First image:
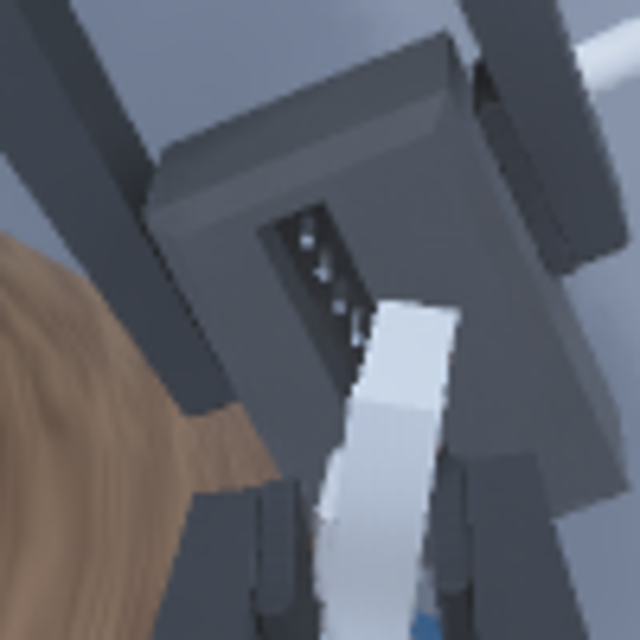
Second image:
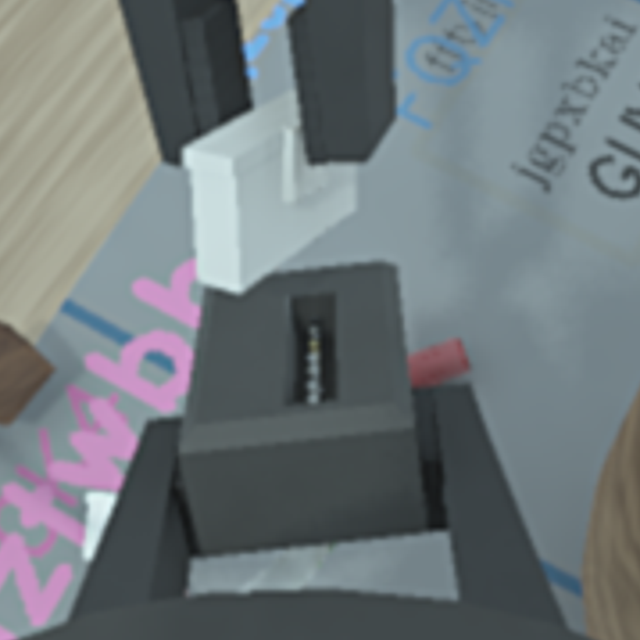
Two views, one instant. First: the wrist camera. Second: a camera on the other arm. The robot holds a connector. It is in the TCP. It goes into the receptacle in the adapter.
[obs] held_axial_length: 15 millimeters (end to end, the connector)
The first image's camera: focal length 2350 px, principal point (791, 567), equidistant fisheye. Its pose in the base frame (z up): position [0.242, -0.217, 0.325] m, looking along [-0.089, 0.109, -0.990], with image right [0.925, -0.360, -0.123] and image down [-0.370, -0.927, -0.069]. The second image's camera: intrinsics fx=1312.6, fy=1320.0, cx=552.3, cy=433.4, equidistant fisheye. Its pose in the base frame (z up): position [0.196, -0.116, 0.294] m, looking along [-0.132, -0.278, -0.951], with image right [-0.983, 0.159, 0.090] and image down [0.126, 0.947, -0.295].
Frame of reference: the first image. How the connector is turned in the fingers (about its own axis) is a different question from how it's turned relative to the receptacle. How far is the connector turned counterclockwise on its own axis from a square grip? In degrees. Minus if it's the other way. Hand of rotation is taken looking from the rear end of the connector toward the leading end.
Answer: -15

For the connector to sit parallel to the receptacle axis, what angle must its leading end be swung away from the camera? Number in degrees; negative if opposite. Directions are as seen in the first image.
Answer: +3

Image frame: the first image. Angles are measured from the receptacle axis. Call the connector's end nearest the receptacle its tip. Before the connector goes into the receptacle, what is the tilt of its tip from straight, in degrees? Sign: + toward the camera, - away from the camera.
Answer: +3°

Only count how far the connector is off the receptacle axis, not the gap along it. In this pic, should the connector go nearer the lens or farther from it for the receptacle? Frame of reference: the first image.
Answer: Nearer

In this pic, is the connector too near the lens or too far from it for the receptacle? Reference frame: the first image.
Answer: Too far

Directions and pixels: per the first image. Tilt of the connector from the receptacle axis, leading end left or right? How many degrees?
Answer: right, 5 degrees

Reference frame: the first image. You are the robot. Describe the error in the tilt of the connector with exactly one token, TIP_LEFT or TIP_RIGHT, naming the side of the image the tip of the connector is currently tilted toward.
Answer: TIP_RIGHT

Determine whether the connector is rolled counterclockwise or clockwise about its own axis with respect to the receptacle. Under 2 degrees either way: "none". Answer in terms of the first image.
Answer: clockwise

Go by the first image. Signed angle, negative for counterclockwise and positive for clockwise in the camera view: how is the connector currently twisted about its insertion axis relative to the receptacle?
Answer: 31°
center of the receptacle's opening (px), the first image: (355, 348)
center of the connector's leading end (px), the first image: (398, 448)
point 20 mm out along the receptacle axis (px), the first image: (346, 479)
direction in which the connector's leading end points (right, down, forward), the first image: [-0.03, -0.56, 0.83]
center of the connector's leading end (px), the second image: (281, 245)
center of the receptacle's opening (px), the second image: (311, 345)
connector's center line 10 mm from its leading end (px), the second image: (279, 161)
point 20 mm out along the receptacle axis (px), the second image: (288, 181)
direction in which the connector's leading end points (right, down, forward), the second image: [-0.07, 0.83, 0.55]
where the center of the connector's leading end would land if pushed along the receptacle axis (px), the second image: (293, 330)
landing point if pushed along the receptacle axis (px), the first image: (400, 378)

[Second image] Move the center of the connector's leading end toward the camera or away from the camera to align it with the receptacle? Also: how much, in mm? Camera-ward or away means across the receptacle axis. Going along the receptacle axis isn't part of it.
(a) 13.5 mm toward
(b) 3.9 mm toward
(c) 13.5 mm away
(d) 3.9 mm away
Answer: b

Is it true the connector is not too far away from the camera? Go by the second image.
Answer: No
